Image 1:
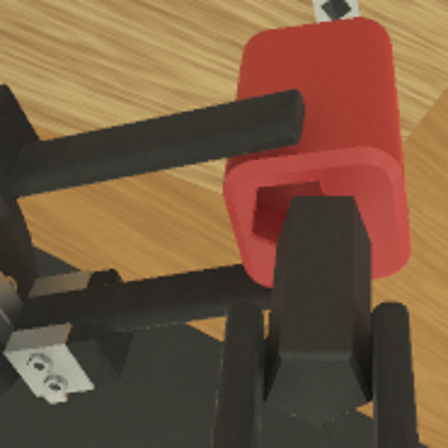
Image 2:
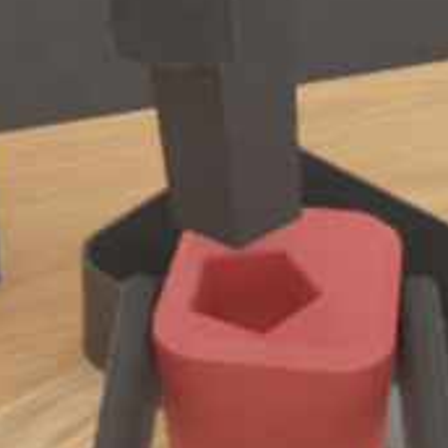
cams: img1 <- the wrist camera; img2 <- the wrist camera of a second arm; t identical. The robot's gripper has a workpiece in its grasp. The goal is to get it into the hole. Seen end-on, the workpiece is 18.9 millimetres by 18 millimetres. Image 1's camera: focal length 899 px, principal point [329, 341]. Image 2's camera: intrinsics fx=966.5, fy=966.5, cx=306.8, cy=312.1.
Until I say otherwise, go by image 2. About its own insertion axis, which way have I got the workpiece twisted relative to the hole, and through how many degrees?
Clockwise, through 8 degrees.
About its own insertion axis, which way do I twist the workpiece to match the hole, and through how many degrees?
Counterclockwise, through 8 degrees.
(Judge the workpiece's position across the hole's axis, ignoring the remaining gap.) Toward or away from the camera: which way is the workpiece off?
Away from the camera
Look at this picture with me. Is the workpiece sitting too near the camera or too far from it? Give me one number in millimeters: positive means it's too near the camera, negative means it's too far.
-7.3 mm
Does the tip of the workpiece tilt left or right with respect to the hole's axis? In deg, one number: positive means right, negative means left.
+2
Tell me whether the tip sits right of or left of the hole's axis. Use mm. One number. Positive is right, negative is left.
-1.9
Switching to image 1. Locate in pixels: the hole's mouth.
[294, 218]
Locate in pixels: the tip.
[323, 227]
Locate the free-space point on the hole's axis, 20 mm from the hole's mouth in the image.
[290, 282]
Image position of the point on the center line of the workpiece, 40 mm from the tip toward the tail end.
[317, 371]
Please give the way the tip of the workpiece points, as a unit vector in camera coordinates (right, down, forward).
[0.02, -0.69, 0.72]
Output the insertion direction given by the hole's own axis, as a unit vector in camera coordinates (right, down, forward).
[0.01, -0.72, 0.69]
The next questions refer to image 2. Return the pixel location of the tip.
[237, 213]
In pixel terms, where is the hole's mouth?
[252, 286]
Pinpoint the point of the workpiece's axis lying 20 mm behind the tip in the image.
[226, 94]
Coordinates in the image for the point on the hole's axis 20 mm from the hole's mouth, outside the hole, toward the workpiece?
[249, 174]
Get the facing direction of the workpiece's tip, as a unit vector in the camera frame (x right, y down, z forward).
[0.03, 0.74, 0.67]
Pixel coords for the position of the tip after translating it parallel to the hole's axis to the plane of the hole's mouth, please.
[239, 256]
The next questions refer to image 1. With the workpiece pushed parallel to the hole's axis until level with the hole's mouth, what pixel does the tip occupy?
[324, 202]
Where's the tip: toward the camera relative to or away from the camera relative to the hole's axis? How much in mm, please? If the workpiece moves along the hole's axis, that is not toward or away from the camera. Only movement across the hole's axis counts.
Toward, 4.5 mm
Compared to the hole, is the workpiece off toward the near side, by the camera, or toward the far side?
Toward the near side, 4.5 mm.
